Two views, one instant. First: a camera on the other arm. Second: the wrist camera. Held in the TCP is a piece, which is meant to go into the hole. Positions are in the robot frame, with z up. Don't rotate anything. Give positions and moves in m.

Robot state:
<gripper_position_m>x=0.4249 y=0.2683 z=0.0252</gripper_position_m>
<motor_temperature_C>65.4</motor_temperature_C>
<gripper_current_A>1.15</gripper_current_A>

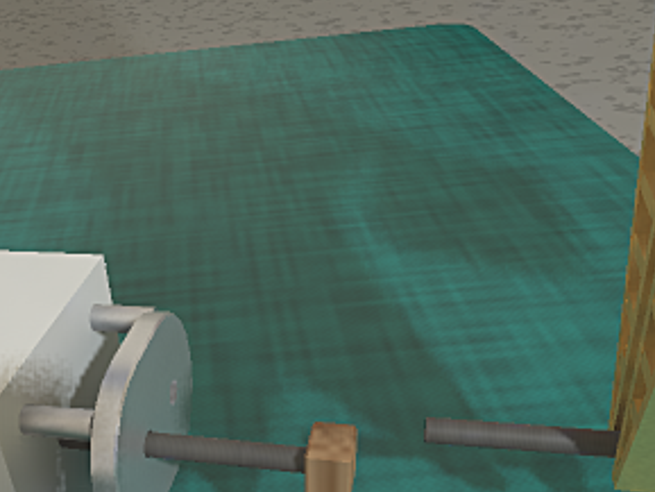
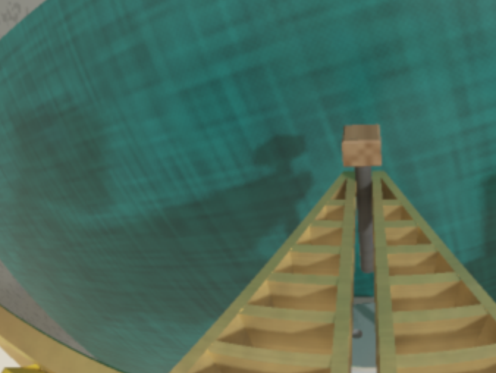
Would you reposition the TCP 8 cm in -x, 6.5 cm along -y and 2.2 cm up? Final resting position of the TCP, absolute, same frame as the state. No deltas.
x=0.3449 y=0.2033 z=0.0472
